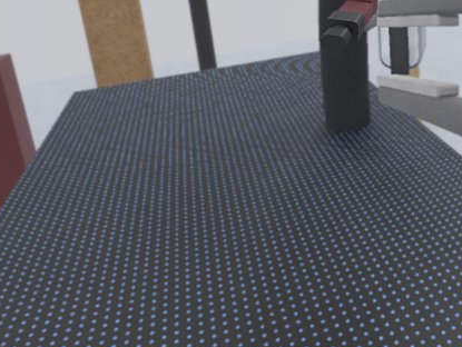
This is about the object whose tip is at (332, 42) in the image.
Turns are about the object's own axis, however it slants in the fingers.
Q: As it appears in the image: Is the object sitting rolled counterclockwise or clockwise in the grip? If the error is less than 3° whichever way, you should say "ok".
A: Clockwise
